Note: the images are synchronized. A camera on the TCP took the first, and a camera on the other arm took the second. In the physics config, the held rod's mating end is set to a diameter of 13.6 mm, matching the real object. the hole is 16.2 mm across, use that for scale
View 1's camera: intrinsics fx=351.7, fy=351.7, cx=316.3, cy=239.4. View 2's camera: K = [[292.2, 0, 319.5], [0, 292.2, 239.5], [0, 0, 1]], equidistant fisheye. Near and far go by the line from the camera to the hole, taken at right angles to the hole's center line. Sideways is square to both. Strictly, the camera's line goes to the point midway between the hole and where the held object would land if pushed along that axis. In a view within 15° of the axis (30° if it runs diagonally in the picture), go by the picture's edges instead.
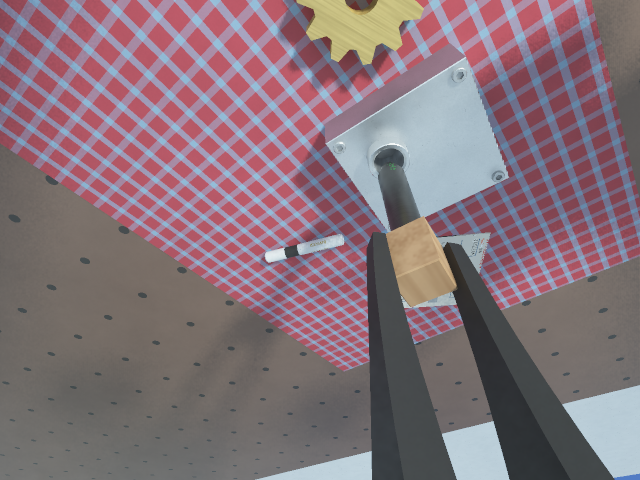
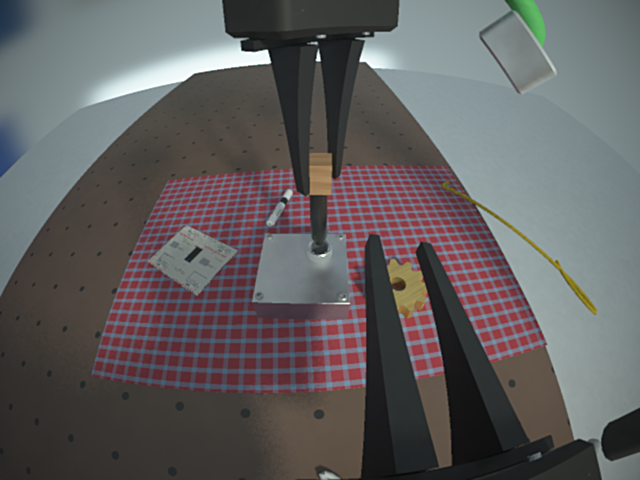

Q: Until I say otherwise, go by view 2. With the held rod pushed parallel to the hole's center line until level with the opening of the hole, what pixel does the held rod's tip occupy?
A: [319, 245]
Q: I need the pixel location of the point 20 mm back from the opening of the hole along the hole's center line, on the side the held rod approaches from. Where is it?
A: [319, 229]
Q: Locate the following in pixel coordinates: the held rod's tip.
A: [319, 242]
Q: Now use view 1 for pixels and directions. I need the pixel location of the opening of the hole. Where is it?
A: [389, 163]
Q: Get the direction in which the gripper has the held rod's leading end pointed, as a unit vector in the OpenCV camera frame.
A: [0.00, -0.66, 0.75]
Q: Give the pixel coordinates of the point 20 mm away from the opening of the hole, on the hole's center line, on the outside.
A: [395, 183]
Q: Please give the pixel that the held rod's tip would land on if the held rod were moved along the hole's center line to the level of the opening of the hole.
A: [387, 164]
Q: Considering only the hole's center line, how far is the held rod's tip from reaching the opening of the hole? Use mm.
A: 4 mm
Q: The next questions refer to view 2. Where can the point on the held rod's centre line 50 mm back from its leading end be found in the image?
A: [318, 196]
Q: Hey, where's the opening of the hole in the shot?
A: [319, 246]
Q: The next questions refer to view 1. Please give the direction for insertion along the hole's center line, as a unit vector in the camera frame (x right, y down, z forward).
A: [0.00, -0.66, 0.75]
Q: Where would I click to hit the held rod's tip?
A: [388, 168]
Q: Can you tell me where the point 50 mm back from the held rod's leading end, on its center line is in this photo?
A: [407, 228]
